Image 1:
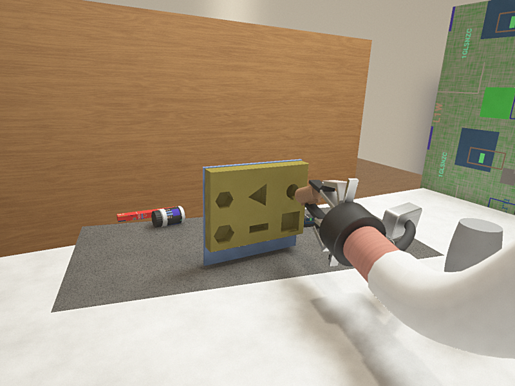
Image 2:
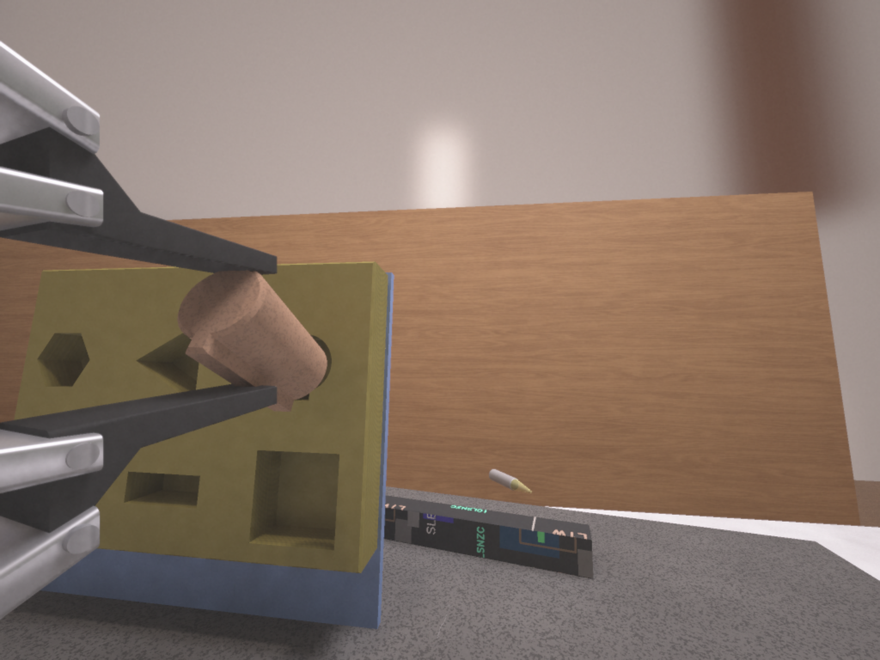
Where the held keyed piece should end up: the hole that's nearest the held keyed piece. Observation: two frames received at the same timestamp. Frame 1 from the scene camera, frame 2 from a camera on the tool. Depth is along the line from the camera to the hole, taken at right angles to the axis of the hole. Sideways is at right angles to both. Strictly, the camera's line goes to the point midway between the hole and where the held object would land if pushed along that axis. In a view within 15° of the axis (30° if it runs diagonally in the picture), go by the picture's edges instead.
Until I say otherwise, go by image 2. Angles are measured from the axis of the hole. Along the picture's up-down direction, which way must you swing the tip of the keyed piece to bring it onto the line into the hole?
Upward
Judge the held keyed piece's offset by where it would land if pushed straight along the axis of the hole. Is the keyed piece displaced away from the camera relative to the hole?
No
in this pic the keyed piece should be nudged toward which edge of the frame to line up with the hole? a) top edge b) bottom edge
a
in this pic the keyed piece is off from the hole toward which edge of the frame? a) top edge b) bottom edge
b
